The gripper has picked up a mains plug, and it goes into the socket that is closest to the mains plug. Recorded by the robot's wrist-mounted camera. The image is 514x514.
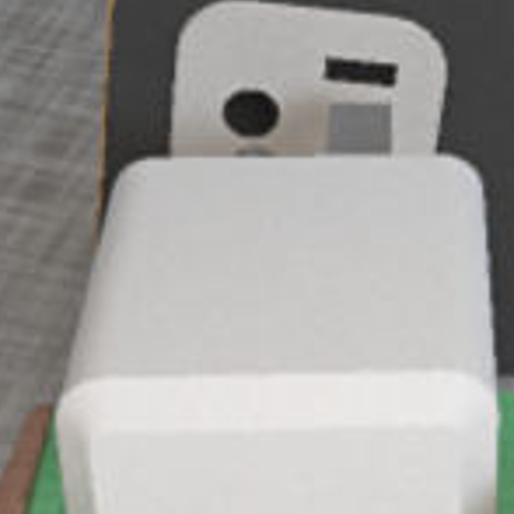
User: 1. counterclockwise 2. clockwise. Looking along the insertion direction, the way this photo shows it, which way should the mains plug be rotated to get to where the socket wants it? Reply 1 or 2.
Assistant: 2
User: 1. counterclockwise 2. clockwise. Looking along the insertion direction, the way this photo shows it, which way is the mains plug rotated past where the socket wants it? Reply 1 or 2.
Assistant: 1
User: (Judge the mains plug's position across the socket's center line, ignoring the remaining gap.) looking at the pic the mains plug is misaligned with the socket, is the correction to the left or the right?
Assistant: to the left
